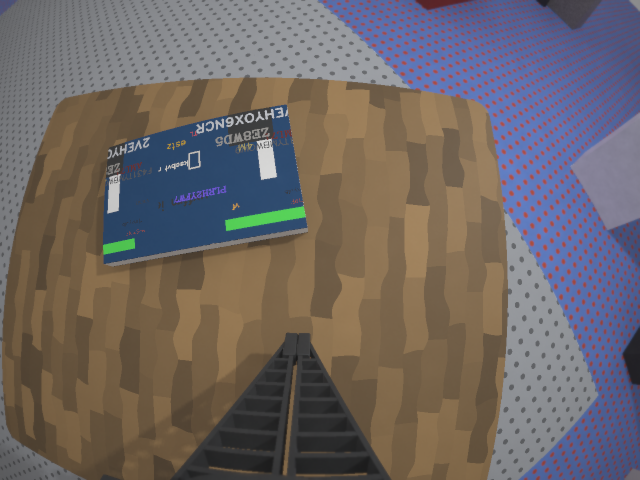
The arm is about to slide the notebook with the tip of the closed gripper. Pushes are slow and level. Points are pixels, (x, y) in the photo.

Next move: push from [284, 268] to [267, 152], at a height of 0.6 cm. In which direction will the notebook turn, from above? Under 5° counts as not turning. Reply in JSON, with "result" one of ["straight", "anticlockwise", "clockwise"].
{"result": "anticlockwise"}
